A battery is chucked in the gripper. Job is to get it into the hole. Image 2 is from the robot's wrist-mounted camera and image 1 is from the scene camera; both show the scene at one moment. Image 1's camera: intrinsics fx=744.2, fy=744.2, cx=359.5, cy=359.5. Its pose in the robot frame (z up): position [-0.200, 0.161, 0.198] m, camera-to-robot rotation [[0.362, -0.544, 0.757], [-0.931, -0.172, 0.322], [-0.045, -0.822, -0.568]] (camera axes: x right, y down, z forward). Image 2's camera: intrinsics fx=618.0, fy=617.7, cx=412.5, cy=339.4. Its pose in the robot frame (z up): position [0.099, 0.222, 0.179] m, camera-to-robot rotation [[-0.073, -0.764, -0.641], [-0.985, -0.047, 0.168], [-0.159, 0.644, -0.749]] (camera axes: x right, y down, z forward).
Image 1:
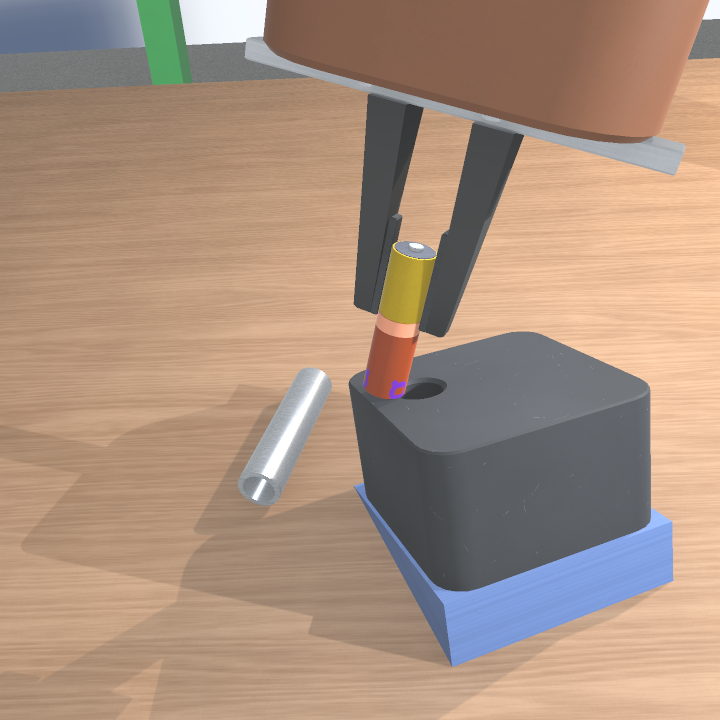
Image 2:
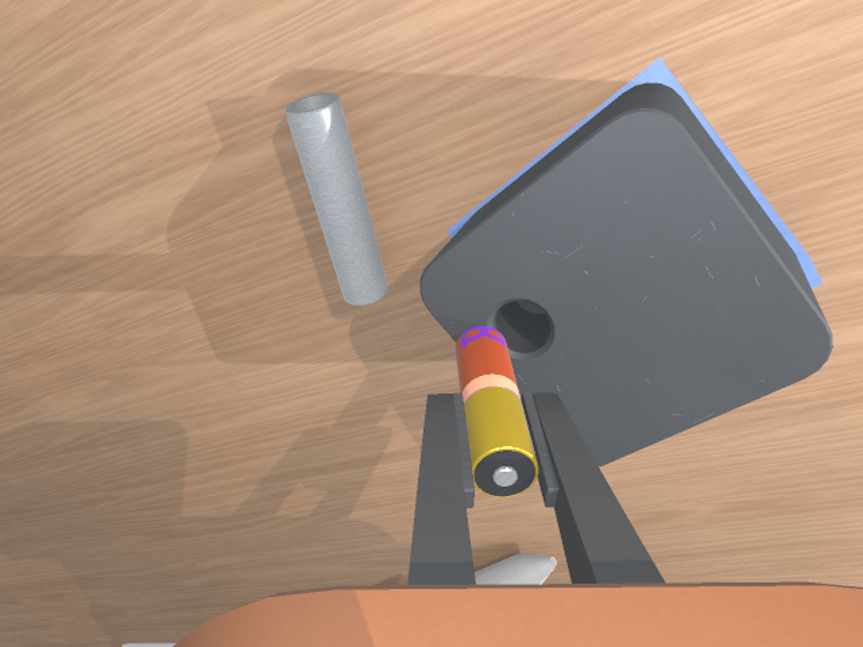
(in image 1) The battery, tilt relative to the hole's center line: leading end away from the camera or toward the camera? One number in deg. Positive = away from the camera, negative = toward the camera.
+10.5
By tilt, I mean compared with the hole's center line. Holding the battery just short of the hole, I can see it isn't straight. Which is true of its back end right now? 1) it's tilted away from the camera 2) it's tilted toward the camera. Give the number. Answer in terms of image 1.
2
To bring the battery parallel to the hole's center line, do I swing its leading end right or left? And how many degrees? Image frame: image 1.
right, 18.0 deg
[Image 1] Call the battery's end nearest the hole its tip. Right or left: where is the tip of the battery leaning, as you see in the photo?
left
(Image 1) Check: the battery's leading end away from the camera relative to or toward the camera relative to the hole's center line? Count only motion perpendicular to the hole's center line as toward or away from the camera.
toward
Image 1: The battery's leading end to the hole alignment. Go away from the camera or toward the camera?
away
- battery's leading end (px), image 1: (383, 388)
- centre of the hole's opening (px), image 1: (419, 388)
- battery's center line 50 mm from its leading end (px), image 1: (415, 249)
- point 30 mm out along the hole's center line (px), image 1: (409, 303)
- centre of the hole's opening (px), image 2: (520, 329)
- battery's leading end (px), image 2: (480, 347)
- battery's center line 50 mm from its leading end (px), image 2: (504, 474)
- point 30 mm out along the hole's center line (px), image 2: (494, 387)
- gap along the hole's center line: 2.4 mm
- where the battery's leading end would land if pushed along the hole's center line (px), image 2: (482, 343)
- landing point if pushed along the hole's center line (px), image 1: (384, 394)
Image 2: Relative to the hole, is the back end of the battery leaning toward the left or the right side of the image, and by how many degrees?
Toward the right side, 20.1 degrees
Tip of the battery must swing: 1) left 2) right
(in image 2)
2
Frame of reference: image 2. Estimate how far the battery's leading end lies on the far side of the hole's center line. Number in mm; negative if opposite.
+9.3
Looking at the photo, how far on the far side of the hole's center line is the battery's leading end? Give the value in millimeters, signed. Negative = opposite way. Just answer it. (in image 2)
+9.3
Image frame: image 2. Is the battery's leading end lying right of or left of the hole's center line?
left
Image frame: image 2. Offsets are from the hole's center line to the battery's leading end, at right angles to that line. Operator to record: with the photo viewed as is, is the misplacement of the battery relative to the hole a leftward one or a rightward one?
Leftward
